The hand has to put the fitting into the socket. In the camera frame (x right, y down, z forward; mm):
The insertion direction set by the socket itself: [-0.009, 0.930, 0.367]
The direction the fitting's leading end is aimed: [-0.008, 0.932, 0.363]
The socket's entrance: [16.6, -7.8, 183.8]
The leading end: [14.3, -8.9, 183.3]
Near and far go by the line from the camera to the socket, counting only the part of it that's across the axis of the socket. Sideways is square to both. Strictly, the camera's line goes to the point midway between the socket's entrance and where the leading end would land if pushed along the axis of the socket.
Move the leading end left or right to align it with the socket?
Right
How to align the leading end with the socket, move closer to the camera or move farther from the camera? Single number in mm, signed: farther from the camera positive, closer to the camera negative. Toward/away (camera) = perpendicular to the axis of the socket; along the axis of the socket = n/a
0.3
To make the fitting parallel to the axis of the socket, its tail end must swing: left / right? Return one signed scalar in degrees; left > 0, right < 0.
0
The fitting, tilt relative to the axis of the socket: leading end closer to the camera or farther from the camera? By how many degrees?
0°
